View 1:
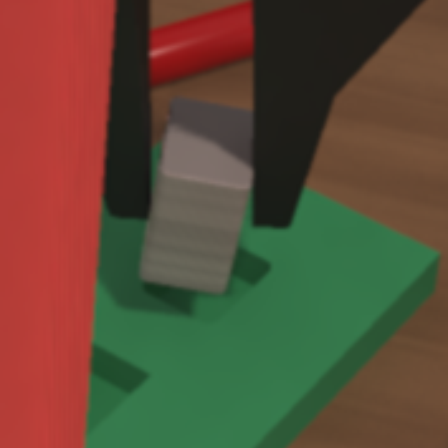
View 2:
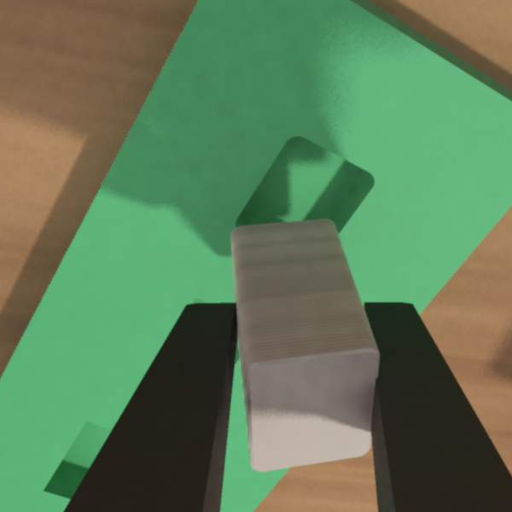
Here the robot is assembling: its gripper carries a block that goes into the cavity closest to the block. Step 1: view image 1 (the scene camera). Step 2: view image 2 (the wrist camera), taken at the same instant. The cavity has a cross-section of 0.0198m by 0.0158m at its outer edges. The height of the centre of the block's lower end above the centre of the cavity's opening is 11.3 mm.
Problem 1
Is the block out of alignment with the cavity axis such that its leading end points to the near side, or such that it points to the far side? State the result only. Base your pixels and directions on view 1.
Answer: far side

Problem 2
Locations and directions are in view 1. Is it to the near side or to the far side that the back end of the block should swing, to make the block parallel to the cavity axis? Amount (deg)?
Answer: far side, 3°

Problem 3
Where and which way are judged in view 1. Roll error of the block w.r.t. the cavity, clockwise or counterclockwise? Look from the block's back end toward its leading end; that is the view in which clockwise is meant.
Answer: counterclockwise

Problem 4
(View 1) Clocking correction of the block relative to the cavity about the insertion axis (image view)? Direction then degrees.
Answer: CW 31 deg

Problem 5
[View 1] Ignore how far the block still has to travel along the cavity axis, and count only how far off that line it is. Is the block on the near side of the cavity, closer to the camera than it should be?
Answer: Yes

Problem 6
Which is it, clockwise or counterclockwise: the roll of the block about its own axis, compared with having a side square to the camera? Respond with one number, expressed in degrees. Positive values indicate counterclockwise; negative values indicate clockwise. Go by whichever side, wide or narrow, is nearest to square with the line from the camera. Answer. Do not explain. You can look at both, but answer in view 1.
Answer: +3

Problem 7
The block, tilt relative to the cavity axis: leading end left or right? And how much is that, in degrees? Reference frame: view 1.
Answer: left, 7°

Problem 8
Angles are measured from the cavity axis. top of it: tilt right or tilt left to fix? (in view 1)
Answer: left
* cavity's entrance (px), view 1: [207, 276]
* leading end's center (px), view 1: [187, 248]
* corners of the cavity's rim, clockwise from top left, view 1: [137, 288], [203, 228], [275, 265], [211, 327]
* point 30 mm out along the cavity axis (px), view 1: [213, 147]
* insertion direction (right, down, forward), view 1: [-0.06, 0.69, 0.72]
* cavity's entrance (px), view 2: [304, 203]
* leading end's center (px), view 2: [283, 273]
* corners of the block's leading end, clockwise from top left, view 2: [229, 225], [335, 216], [330, 314], [235, 325]
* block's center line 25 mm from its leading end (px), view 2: [312, 408]
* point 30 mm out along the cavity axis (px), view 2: [312, 330]
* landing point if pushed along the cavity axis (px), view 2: [283, 231]
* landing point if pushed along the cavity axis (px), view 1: [185, 295]

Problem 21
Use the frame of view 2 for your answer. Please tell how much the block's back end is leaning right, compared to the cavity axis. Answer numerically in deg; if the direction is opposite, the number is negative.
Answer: +7
